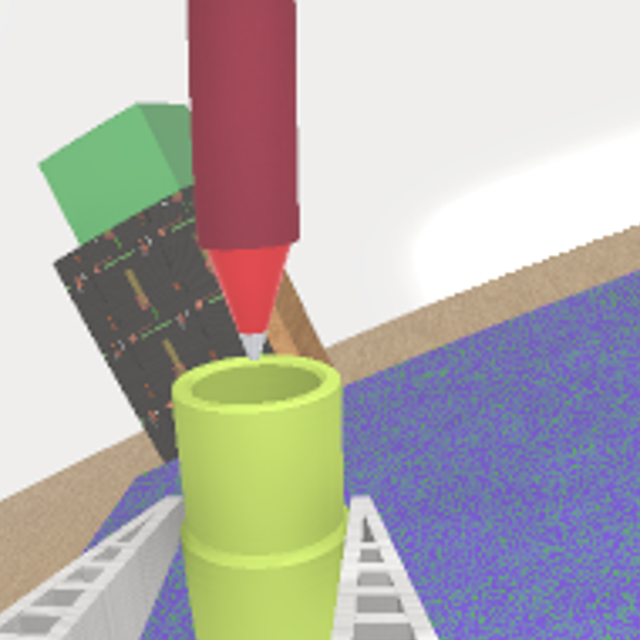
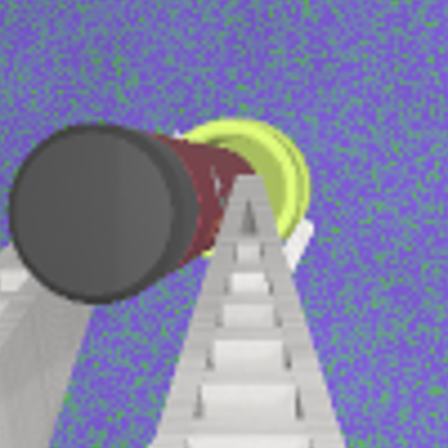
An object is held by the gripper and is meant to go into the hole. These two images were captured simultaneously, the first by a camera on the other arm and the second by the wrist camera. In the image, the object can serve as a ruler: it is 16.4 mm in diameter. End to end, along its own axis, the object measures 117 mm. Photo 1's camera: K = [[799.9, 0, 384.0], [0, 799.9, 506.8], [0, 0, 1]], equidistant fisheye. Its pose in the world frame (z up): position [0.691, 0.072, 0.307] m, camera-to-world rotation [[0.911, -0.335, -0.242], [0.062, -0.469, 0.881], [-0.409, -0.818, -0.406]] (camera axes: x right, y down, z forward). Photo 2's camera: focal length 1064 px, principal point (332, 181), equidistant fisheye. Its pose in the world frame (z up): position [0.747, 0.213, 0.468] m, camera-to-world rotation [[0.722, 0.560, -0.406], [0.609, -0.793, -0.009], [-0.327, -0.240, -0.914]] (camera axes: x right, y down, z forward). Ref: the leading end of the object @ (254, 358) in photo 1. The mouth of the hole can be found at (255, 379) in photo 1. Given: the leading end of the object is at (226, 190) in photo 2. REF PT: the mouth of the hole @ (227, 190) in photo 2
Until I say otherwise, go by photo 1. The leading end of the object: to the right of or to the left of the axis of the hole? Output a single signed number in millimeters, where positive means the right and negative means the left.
0

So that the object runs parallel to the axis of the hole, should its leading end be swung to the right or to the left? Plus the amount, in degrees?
0.0 degrees

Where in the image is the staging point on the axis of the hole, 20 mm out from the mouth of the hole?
(249, 262)

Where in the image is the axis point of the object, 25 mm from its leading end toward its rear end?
(246, 209)

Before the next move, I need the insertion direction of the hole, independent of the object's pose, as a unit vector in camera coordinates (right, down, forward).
[0.00, 0.88, 0.47]

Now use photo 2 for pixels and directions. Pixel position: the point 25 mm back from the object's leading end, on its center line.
(211, 193)

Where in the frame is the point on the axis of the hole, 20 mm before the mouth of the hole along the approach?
(217, 192)

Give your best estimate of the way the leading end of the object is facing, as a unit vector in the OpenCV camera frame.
[0.00, -0.01, 1.00]

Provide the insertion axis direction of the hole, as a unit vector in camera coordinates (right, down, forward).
[0.00, -0.01, 1.00]

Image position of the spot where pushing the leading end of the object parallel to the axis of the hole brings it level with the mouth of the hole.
(227, 190)

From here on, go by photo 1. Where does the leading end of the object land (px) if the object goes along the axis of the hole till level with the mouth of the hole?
(255, 379)

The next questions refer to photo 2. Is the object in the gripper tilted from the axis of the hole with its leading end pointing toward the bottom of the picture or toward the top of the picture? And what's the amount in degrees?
0.0 degrees
